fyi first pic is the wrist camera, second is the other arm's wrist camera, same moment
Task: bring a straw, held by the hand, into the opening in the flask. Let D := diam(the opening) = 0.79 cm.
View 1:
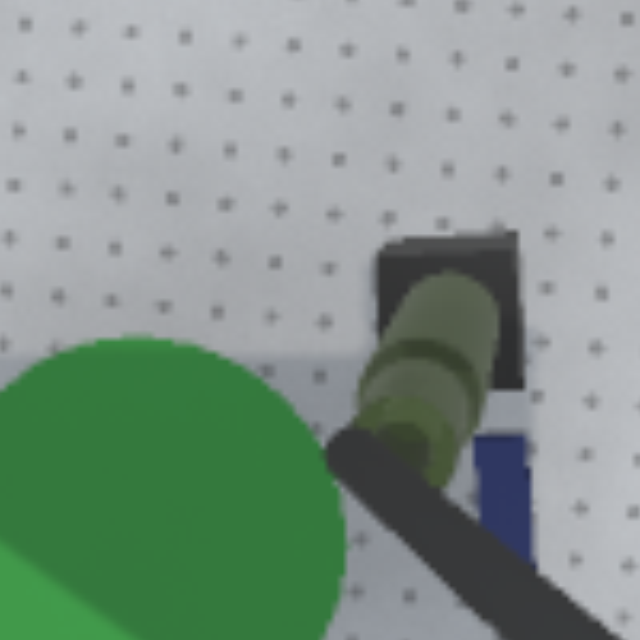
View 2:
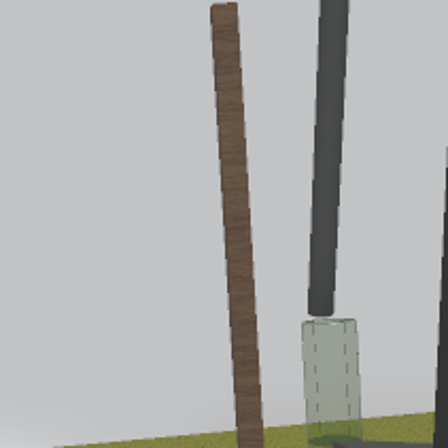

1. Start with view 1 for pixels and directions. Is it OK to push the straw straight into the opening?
Not yet. Tilt the straw's back end 17.2° left, pivoting on its leading end. Shift the straw 5.7 mm right. Then slide it straight in.

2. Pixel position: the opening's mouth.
[400, 453]

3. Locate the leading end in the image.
[351, 453]

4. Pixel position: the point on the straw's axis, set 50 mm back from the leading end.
[458, 549]

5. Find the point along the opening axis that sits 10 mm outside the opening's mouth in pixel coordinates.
[394, 468]

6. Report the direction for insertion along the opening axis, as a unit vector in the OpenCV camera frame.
[0.07, -0.09, 0.99]

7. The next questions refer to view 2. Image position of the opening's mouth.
[328, 320]

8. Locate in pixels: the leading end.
[320, 312]

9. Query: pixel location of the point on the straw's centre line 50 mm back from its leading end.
[329, 118]

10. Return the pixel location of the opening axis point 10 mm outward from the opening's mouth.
[326, 281]

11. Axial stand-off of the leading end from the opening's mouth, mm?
1.7 mm

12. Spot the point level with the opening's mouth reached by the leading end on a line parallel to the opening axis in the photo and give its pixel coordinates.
[320, 319]

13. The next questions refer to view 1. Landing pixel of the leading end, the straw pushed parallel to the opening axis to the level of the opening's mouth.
[352, 451]

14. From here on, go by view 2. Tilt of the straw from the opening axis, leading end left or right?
Left

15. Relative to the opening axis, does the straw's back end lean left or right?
Right

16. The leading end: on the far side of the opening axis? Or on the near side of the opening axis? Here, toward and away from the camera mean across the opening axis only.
Far side

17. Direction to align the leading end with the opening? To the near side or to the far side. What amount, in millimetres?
Near side, 5.4 mm

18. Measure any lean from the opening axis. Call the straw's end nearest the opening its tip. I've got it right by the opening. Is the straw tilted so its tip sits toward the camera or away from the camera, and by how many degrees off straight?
Tip away from the camera, 16.4°

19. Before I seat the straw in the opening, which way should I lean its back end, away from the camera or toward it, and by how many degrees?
Away from the camera, by 16.4 degrees.
